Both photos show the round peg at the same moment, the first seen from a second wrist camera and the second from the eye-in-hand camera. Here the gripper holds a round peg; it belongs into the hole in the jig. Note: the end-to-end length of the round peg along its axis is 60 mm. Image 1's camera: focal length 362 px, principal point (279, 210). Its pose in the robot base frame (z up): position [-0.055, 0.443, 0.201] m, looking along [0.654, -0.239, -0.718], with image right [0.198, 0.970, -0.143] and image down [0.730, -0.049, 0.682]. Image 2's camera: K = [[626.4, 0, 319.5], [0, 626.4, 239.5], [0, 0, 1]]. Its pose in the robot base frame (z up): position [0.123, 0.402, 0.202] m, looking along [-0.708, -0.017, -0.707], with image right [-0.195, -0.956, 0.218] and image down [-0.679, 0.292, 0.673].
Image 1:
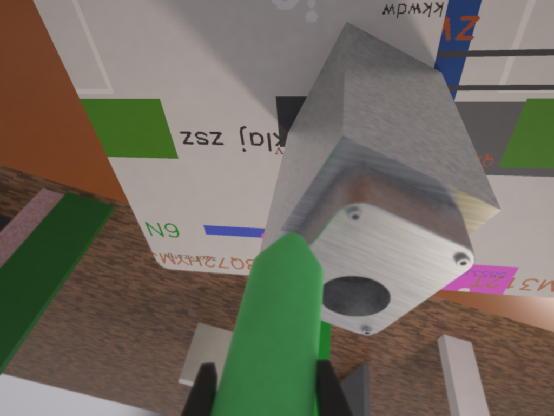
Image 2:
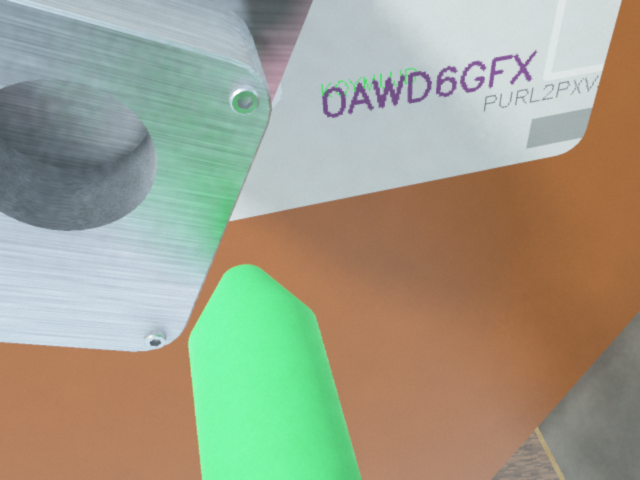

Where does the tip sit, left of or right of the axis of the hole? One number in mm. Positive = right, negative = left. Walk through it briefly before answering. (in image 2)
Tip at (243, 279), hole at (62, 162)
Gap along the axis ≈ 1.4 mm
Pushed straight in, it lands at (242, 274)
Its miss has a component of 169.9 px right
Scale that way ≈ 5.92 px/mm
Offset = 169.9 / 5.92 = 28.7 mm
Answer: 28.7
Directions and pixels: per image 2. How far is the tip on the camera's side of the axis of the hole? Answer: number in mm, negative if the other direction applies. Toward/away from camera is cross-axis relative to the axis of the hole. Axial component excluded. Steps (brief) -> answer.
Image 2: tip at (243, 279), hole at (62, 162)
Image 1: tip at (292, 241), hole at (353, 297)
Let g be the gap along the axis, d the offset away from image 2's camera, and s the offset to the right in image 2
s ≈ 28.7 mm
In image 2 it looks 17.1 mm out along the axis: 0.59 g + 0.79 d - 0.19 s = 17.1
In image 1 it looks -17.8 mm out along the axis: 0.83 g - 0.54 d - 0.15 s = -17.8
Solving: g = 1.6 mm, d = 27.4 mm
Answer: -27.4
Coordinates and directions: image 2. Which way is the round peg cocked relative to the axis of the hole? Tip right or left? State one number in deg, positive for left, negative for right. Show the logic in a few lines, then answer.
Tip at (243, 279)
30 mm back along its center line: (270, 419)
If it were straight, that would be at (268, 415)
The difference has a component of 2.5 px right
At about 6.24 px/mm, that's 2.5 / 6.24 = 0.4 mm
Its tail end leans asin(0.4 / 30) = 1° that way, so its tip points left
Answer: 1
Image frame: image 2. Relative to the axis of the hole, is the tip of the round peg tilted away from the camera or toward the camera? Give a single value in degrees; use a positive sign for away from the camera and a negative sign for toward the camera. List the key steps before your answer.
Tip at (243, 279)
30 mm back along its center line: (270, 419)
If it were straight, that would be at (268, 415)
The difference has a component of 4.4 px away from the camera
At about 3.46 px/mm, that's 4.4 / 3.46 = 1.3 mm
Its tail end leans asin(1.3 / 30) = 2° that way, so its tip points toward the camera
Answer: -2
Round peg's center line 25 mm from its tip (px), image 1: (282, 302)
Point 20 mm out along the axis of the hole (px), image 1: (354, 345)
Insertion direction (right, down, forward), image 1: [0.14, -0.68, 0.72]
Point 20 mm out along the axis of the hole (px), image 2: (51, 251)
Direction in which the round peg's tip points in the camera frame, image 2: [-0.23, -0.70, 0.67]
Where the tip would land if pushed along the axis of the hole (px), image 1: (293, 238)
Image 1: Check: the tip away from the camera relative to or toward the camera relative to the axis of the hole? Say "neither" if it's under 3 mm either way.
Toward
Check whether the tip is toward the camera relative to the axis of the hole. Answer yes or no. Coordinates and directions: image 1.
Yes
